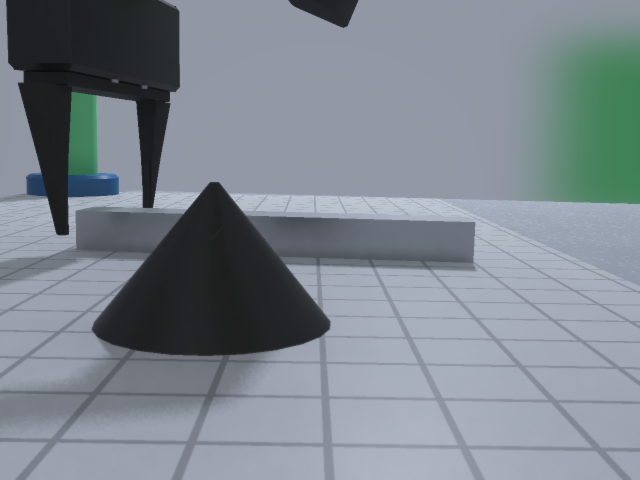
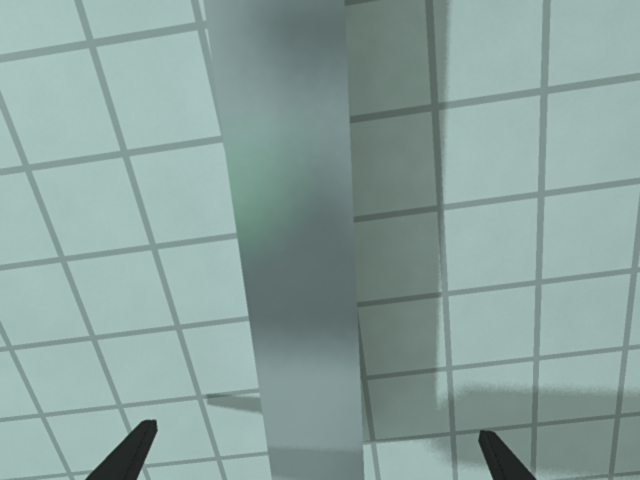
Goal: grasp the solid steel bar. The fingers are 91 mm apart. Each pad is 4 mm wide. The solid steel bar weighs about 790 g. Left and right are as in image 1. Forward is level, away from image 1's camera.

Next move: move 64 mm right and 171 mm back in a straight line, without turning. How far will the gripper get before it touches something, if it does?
About 36 mm
